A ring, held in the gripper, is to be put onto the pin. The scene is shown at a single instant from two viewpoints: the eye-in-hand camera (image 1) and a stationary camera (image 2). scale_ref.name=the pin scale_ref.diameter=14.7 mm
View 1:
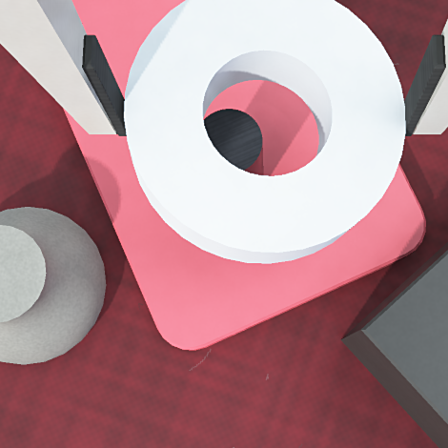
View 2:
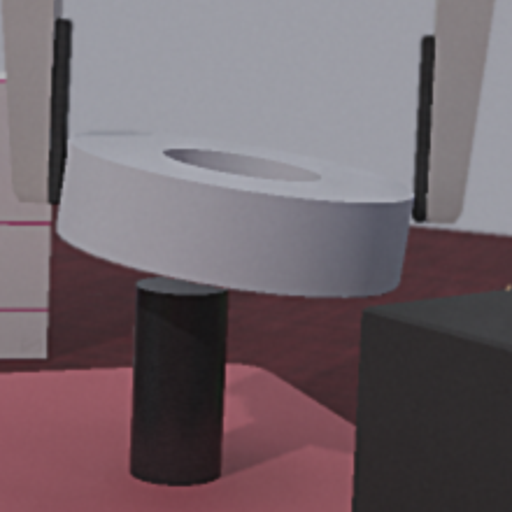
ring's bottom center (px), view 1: (260, 136)
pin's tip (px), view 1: (228, 140)
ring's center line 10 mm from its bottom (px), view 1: (265, 120)
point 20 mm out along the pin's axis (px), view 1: (223, 106)
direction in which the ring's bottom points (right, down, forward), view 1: [-0.12, 0.13, 0.98]
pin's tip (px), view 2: (182, 285)
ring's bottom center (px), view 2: (227, 254)
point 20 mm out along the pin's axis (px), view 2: (188, 158)
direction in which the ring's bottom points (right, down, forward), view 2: [-0.16, 0.98, 0.12]
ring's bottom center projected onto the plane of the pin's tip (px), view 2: (226, 288)
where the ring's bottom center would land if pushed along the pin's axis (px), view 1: (260, 145)
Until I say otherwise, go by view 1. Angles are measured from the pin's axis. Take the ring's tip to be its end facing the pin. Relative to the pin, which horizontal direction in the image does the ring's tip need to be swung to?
Right
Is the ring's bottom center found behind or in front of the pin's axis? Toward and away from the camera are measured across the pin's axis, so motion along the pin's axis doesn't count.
in front
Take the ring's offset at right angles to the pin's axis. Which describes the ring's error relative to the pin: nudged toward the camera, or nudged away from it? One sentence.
It's nudged toward the camera.
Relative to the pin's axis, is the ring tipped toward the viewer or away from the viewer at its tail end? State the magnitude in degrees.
toward, 1.1°
